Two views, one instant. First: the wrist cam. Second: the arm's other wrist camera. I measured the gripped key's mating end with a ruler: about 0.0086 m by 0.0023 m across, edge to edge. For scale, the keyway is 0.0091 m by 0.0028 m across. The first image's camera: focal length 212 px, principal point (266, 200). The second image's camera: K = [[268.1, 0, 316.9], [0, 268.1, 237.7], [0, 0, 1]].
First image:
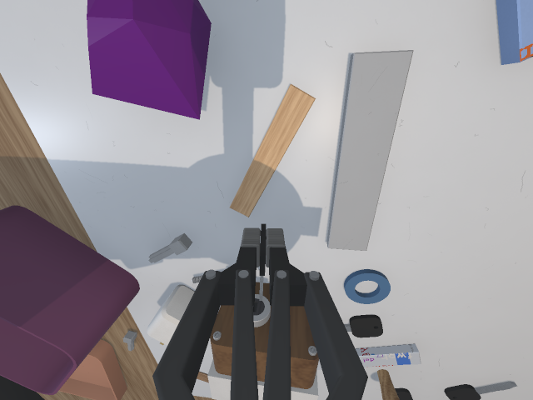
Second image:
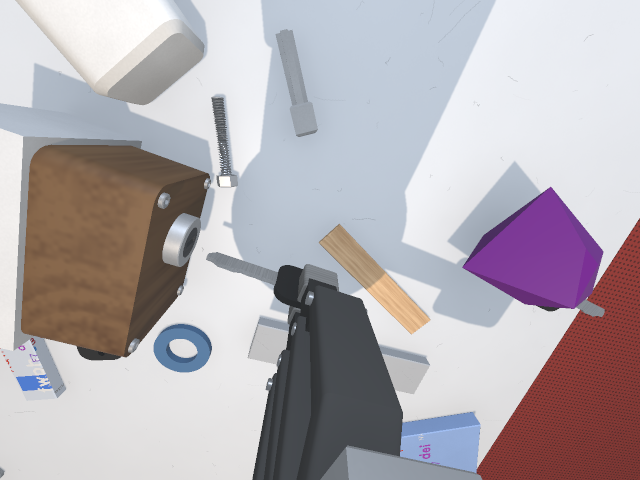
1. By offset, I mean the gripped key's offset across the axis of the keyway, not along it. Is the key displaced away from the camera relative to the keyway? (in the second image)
Yes
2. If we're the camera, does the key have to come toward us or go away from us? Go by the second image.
toward us
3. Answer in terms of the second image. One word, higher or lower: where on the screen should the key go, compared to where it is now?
higher
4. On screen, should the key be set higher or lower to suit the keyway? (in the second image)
higher
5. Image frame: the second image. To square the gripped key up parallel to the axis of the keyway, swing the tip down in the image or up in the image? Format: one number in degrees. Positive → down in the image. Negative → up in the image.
1
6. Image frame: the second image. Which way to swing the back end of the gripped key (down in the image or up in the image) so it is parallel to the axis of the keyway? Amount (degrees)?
Up, 1°
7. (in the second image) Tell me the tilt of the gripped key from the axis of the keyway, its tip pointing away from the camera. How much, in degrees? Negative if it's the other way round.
0
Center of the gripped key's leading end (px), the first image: (260, 299)
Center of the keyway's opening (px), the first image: (255, 306)
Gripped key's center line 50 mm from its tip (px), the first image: (262, 246)
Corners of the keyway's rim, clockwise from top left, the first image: (254, 301), (258, 301), (255, 312), (252, 311)
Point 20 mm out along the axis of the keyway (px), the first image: (255, 288)
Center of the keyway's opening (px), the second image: (190, 242)
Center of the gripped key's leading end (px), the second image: (207, 256)
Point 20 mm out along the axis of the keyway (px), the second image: (233, 255)
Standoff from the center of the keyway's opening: 8.8 mm
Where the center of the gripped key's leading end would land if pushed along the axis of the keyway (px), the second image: (188, 250)
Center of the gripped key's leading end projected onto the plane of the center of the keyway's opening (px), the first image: (260, 307)
